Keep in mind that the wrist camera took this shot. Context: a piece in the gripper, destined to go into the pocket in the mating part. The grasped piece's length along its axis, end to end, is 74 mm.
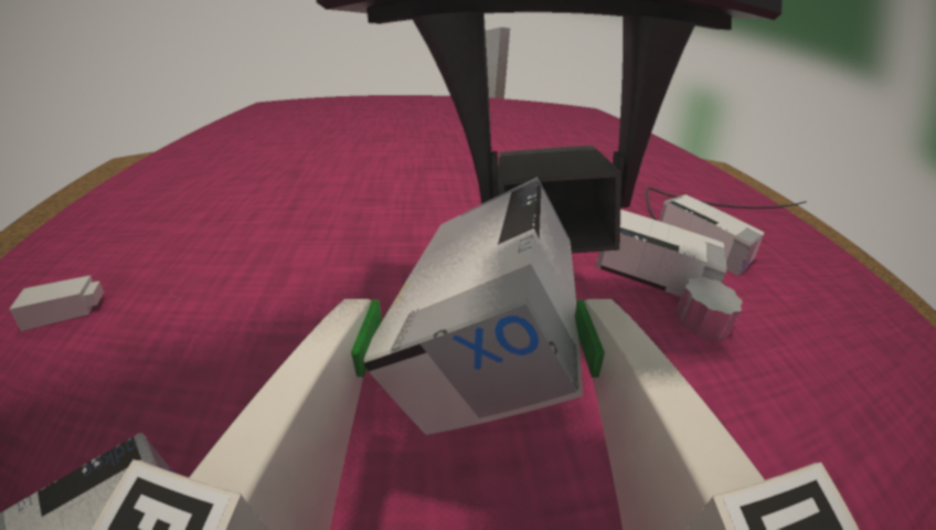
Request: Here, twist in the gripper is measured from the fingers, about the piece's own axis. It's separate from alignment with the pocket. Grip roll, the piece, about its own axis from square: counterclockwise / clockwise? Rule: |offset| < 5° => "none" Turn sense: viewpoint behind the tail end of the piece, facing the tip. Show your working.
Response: Across its tip, its midline runs from [460, 251] to [552, 209]
Square in the fingers, that would run from [453, 228] to [557, 235]
So it's rolled about 30° counterclockwise
So: counterclockwise

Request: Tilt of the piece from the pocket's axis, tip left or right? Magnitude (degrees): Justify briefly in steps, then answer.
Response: Tip at [505, 231]
50 mm back along its center line: [484, 313]
If it were straight, that would be at [503, 312]
The difference has a component of 18.8 px left
At about 4.1 px/mm, that's 18.8 / 4.1 = 4.6 mm
Its tail end leans asin(4.6 / 50) = 5° that way, so its tip points right
So: right, 5°

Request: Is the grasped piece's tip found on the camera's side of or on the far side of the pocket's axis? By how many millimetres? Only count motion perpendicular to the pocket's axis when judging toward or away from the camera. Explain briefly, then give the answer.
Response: Tip at [505, 231], pocket at [562, 216]
Gap along the axis ≈ 3.2 mm
Pushed straight in, it lands at [505, 227]
Its miss has a component of 2.4 px away from the camera
Scale that way ≈ 2.6 px/mm
Offset = 2.4 / 2.6 = 0.9 mm
So: far side, 0.9 mm

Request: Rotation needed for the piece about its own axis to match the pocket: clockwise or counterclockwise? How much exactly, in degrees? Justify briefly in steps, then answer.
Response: Across its tip, its midline runs from [460, 251] to [552, 209]
Matched to the pocket, that would run from [453, 233] to [557, 229]
So it's rolled about 23° counterclockwise
So: clockwise, 23°

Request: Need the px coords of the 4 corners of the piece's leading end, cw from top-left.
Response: [443, 224], [536, 178], [567, 238], [476, 277]

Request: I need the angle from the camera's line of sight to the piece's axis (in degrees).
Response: 24°

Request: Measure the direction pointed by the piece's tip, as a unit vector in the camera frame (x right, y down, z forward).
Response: [0.18, -0.47, 0.86]
